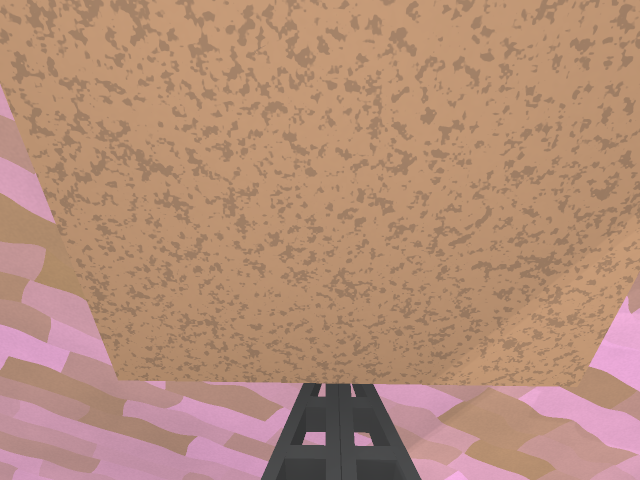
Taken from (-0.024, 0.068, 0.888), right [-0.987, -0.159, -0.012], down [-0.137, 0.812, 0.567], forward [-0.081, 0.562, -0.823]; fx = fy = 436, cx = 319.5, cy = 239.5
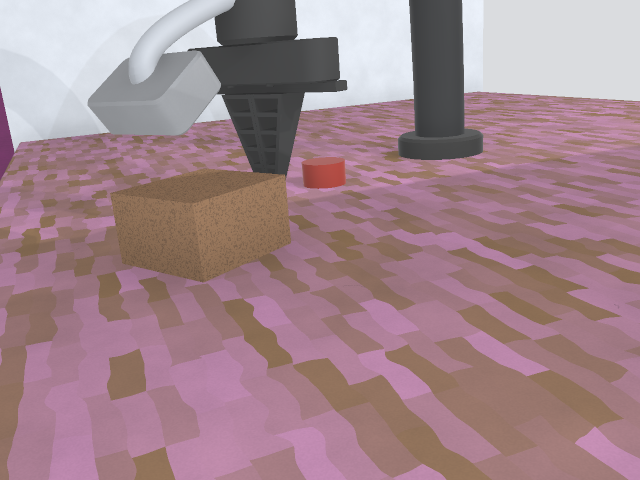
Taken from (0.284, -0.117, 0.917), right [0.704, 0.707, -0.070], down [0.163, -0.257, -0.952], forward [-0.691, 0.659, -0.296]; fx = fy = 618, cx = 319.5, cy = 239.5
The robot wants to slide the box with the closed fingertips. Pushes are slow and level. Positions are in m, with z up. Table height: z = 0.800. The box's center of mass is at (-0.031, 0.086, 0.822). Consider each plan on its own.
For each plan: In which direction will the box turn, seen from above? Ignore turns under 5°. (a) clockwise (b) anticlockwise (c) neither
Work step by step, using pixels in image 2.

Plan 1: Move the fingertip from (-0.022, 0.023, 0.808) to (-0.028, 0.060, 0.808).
Center of mass: (204, 219)
Path: (119, 273) to (173, 252)
Looking along the push, its line passes 0.001 m left of the center of mass.
That leaves almost no lever to turn it.
Answer: c

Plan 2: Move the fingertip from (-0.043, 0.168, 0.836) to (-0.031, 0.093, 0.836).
Center of mass: (204, 219)
Path: (287, 171) to (209, 195)
The line of the push goes through the center of mass.
That leaves almost no lever to turn it.
Answer: c
